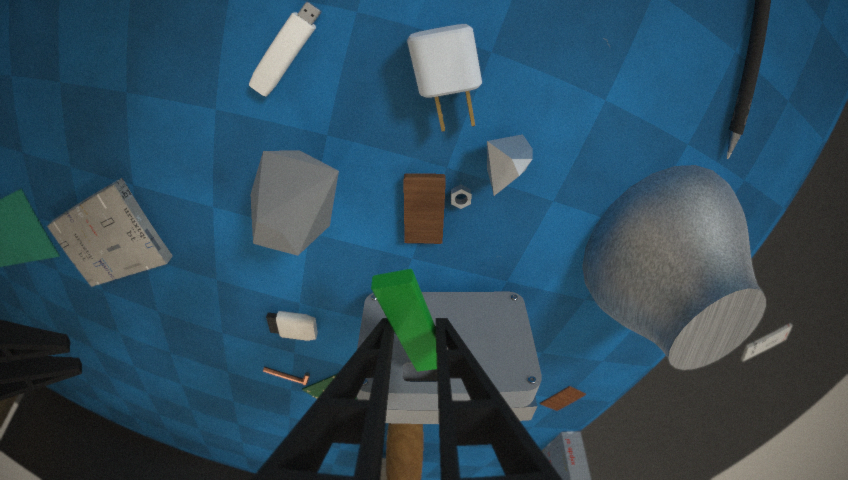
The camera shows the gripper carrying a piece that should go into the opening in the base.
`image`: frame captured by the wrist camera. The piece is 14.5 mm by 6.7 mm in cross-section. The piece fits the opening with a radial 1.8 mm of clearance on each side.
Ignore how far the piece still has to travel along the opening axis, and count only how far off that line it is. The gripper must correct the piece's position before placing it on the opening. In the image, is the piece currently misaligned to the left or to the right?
To the right
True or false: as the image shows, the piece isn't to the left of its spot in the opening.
True
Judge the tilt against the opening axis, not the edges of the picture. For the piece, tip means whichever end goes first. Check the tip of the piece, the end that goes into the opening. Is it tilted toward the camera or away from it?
Away from it
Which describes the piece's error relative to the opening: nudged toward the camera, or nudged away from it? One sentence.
It's nudged toward the camera.
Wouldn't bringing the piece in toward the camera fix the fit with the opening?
No
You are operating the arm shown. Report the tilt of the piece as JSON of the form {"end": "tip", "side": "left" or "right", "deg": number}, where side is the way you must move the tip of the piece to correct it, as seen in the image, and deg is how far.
{"end": "tip", "side": "left", "deg": 14}
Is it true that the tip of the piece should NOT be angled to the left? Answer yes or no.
no
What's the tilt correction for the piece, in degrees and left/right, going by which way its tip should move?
14° left
